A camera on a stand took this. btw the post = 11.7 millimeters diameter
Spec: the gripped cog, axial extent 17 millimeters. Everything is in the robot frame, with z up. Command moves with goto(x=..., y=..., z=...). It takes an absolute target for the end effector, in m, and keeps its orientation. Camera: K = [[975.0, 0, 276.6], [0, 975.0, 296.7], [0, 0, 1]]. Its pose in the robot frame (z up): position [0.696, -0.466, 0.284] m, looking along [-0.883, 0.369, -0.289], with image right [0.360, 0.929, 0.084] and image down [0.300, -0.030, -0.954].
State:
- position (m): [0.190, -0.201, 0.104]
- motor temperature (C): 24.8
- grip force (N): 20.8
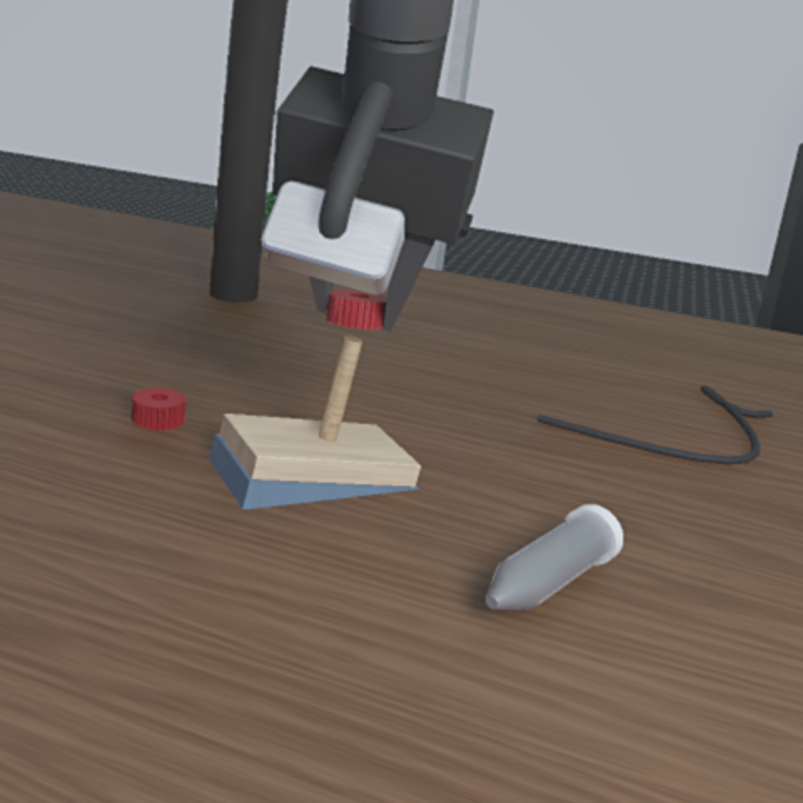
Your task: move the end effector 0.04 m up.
goto(x=0.190, y=-0.201, z=0.144)
